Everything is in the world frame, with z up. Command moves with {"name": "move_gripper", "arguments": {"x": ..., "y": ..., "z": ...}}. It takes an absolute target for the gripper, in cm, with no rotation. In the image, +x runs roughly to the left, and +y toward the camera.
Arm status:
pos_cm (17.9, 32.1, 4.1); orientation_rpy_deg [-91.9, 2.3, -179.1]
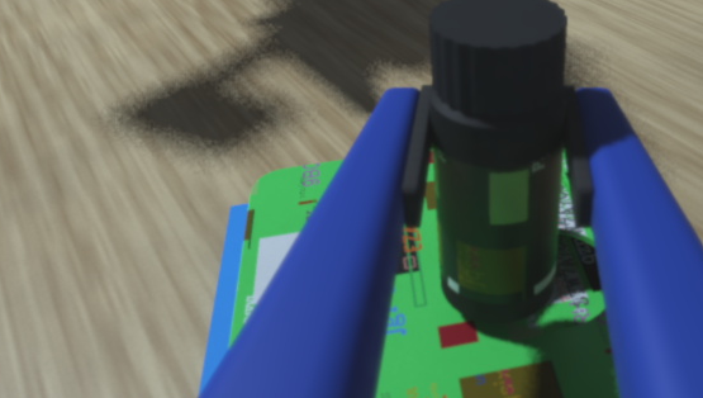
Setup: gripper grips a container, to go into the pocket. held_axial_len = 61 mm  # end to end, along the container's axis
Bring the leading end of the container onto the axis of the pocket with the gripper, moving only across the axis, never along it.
{"name": "move_gripper", "arguments": {"x": 16.9, "y": 31.7, "z": 4.1}}
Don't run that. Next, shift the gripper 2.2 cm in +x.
{"name": "move_gripper", "arguments": {"x": 20.1, "y": 32.1, "z": 4.1}}
